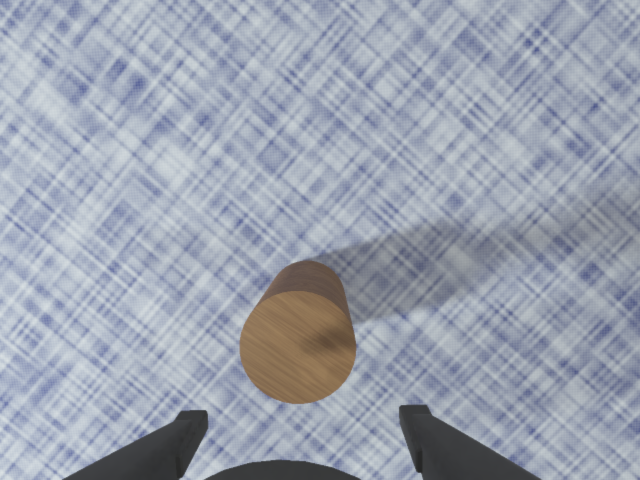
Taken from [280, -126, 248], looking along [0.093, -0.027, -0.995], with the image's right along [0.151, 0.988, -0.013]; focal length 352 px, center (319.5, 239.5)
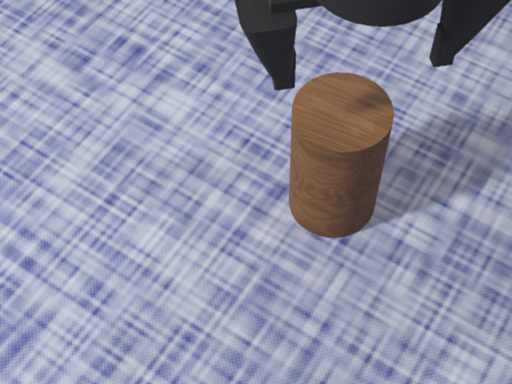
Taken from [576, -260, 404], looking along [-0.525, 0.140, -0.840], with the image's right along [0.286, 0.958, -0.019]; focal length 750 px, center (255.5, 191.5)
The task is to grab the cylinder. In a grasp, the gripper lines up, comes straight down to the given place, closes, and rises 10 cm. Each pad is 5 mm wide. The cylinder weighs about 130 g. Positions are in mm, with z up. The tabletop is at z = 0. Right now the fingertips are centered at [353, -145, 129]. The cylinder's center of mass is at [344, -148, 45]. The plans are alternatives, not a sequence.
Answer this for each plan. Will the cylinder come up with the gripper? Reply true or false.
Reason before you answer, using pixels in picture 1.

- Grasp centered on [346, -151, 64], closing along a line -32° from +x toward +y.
Open fingertips: [273, 387] and [323, 276]
Their height above the table: 64 mm
Way in: clear.
The fingers overlap it by 27 mm from their tips.
Width at the pads: 54 mm
Once gripped, the pads press on it head-on.
Weight: about 130 g
Center of mass: [303, 317], 1 mm horizontally from the middle of where it's gripped
The pads can hold that.
Answer: true

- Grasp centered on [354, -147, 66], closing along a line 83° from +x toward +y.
Open fingertips: [243, 350] and [370, 346]
Their height above the table: 66 mm
Way in: clear.
The fingers overlap it by 24 mm from their tips.
Width at the pads: 51 mm
Once gripped, the pads press on it about 15° from head-on.
Weight: about 130 g
Center of mass: [303, 317], 11 mm horizontally from the middle of where it's gripped
The pads can hold that.
Answer: true

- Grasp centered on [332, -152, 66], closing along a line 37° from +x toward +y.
Open fingertips: [245, 264] and [336, 352]
Their height above the table: 66 mm
Way in: a finger hits the cylinder at [335, 378].
Answer: false

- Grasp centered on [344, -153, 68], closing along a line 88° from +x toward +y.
Open fingertips: [228, 339] and [356, 326]
Their height above the table: 68 mm
Way in: clear.
The fingers overlap it by 22 mm from their tips.
Width at the pads: 54 mm
Once gripped, the pads press on it head-on.
Weight: about 130 g
Center of mass: [303, 317], 0 mm horizontally from the middle of where it's gripped
The pads can hold that.
Answer: true

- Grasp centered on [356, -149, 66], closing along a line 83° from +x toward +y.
Open fingertips: [241, 352] and [367, 349]
Their height above the table: 66 mm
Way in: clear.
The fingers overlap it by 25 mm from their tips.
Width at the pads: 50 mm
Once gripped, the pads press on it about 20° from head-on.
Weight: about 130 g
Center of mass: [303, 317], 12 mm horizontally from the middle of where it's gripped
The pads can hold that.
Answer: true
